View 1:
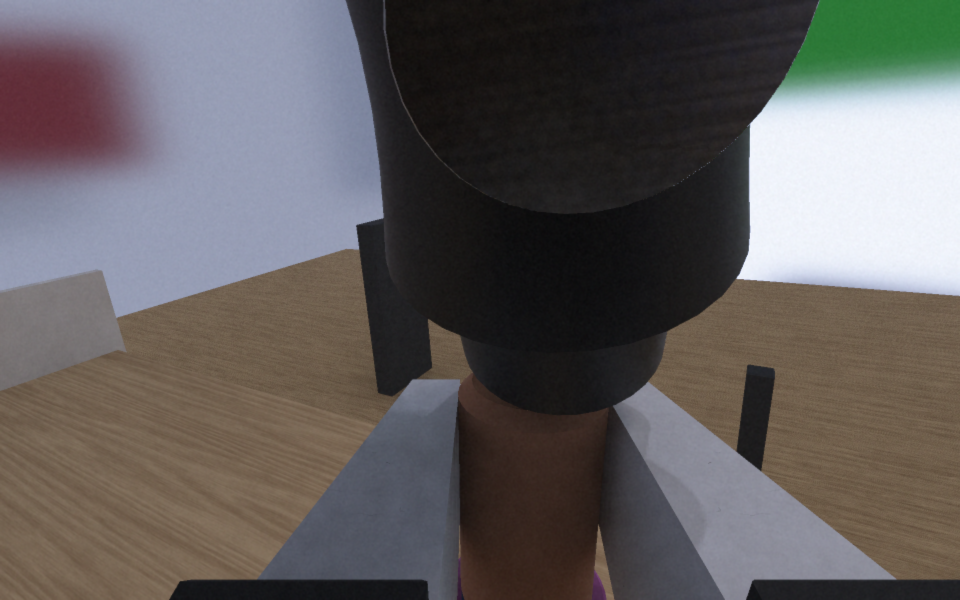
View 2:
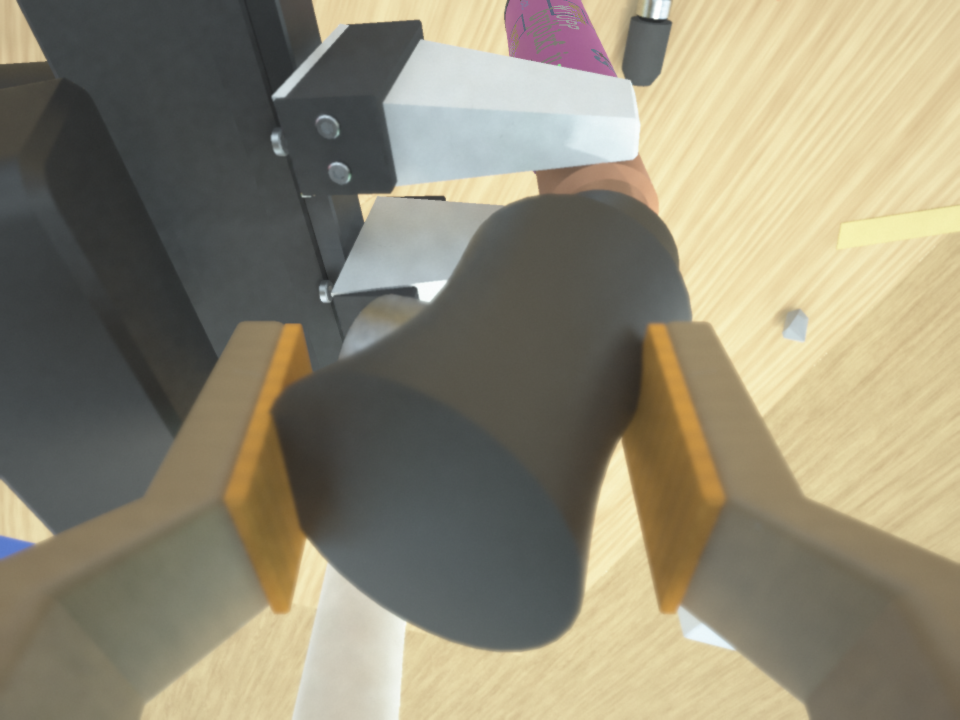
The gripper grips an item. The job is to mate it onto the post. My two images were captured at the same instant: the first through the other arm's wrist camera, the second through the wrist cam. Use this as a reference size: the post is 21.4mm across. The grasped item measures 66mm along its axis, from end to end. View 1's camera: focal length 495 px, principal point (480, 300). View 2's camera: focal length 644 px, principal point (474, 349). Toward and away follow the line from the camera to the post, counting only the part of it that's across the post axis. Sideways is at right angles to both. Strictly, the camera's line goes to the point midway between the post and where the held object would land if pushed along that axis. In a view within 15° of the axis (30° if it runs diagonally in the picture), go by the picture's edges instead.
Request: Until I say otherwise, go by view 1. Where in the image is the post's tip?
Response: (532, 379)
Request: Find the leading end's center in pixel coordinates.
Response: (560, 331)
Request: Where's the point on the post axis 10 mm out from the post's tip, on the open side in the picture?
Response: (535, 313)
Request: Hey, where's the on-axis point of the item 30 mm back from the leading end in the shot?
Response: (552, 119)
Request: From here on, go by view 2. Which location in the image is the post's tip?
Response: (602, 222)
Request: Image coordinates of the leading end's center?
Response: (603, 261)
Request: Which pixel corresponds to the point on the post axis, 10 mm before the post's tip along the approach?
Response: (611, 252)
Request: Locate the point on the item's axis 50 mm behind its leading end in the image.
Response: (478, 431)
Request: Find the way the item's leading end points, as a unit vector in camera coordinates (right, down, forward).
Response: [0.45, -0.52, 0.73]
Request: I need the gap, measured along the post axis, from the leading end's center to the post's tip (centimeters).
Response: 0.76 cm
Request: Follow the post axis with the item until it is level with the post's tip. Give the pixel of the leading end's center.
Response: (597, 238)
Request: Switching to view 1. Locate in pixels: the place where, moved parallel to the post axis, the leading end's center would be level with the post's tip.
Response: (557, 382)
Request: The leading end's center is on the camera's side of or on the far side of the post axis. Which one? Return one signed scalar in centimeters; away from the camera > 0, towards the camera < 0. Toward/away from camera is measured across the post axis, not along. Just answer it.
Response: -0.03
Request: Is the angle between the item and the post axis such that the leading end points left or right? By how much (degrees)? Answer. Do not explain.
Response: Right, 4°
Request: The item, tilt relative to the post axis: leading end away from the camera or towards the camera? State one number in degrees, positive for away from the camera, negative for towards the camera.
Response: 27
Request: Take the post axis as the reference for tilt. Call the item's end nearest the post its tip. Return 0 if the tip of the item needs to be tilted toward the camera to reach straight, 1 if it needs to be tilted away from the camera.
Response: 0
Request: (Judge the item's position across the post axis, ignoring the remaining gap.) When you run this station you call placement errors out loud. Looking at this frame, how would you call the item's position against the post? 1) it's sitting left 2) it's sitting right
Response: 2
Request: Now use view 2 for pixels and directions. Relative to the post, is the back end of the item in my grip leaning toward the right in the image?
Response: No
